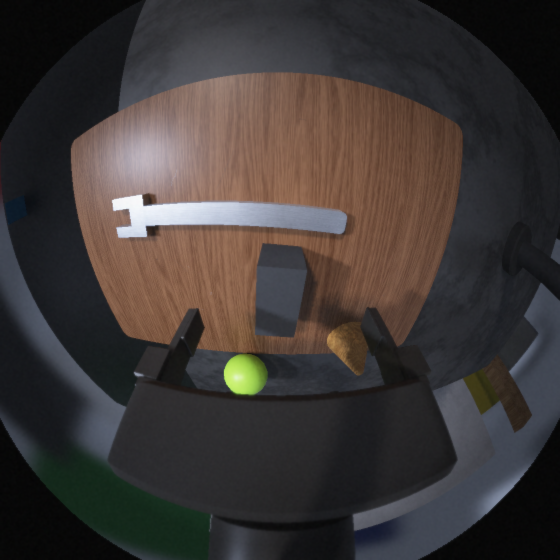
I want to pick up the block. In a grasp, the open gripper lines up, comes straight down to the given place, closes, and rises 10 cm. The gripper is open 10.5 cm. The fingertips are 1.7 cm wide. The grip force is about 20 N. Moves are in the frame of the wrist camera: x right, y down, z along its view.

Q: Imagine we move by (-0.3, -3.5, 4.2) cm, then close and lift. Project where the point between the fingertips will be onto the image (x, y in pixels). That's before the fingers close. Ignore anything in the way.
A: (278, 267)

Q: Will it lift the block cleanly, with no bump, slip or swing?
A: Yes

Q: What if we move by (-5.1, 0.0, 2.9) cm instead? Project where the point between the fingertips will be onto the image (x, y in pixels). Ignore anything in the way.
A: (218, 311)

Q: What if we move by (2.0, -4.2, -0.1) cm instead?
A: (315, 251)

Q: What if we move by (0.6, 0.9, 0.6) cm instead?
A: (291, 330)

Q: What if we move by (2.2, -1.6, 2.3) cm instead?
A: (312, 291)
